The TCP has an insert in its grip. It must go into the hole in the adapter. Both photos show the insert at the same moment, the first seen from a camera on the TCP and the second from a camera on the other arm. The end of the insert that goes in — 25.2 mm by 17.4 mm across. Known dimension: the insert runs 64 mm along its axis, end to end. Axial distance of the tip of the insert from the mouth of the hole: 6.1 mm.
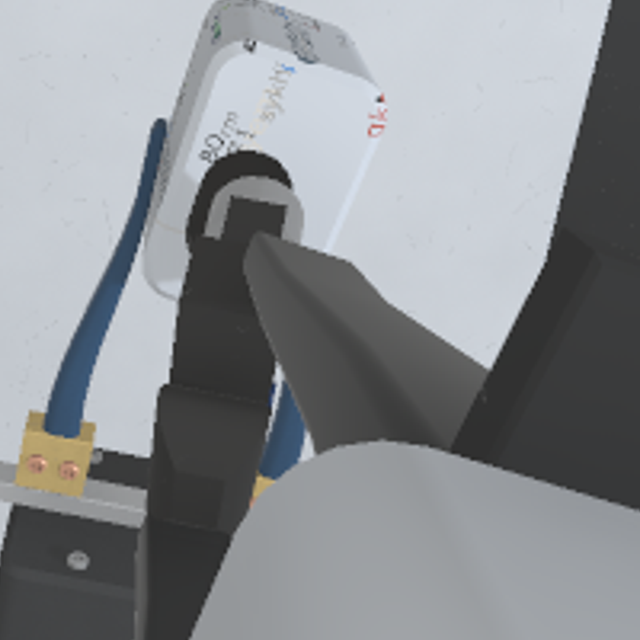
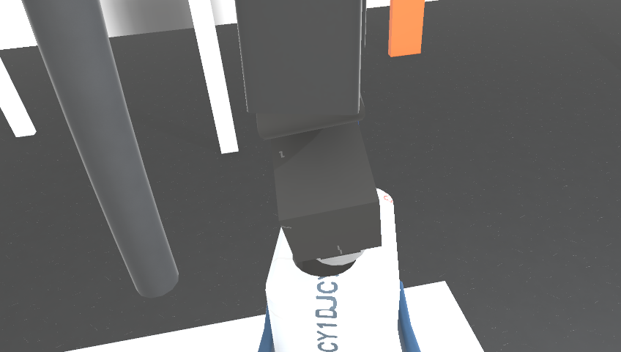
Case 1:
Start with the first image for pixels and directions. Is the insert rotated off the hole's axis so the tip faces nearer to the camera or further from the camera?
Nearer
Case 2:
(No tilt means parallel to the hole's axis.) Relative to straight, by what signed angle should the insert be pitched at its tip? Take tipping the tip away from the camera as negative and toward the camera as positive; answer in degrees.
-18°
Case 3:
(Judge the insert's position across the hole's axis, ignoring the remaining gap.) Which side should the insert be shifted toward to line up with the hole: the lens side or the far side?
the lens side
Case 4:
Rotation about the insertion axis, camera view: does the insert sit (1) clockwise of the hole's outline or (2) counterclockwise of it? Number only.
2
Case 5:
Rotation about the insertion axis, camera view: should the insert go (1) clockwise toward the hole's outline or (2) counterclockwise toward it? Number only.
1
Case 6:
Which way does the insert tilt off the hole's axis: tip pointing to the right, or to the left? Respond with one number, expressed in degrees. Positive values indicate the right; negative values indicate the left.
13
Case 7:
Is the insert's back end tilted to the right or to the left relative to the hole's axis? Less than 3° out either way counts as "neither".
Left
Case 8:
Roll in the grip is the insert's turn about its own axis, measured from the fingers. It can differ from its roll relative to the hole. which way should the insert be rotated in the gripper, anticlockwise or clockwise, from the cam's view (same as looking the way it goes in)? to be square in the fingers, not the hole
clockwise
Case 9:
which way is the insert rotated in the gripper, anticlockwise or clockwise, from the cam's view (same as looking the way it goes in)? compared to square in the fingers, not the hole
anticlockwise
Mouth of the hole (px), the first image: [238, 215]
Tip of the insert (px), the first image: [255, 228]
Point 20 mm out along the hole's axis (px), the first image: [242, 255]
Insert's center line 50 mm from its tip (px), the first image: [211, 430]
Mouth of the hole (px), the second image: [325, 243]
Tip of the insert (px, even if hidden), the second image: [335, 225]
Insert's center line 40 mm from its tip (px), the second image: [314, 128]
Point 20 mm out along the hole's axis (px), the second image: [323, 185]
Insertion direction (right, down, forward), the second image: [0.05, 0.85, 0.53]
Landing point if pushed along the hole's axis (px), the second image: [335, 242]
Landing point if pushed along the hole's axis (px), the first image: [253, 216]
